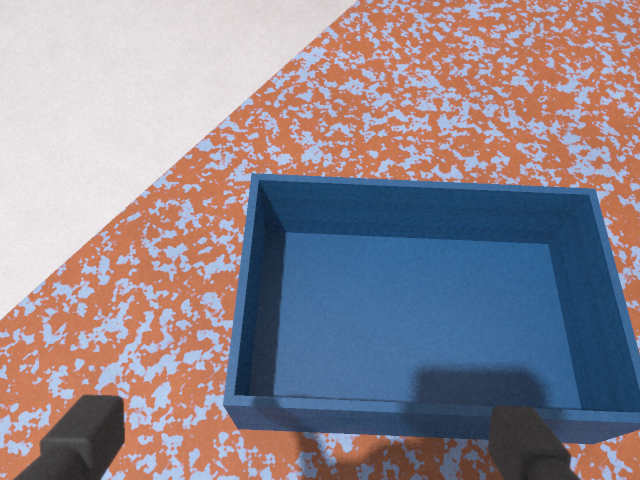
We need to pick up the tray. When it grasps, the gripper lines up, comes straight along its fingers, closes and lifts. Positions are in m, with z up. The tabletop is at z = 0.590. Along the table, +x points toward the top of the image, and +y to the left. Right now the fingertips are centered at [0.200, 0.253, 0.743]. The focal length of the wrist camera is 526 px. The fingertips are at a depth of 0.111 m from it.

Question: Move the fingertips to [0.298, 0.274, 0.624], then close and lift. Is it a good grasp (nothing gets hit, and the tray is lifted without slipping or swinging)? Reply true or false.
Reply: true

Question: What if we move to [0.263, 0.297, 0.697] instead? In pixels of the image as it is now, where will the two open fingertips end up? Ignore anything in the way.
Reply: [70, 254] and [294, 260]

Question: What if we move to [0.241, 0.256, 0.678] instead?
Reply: [192, 333] and [408, 339]
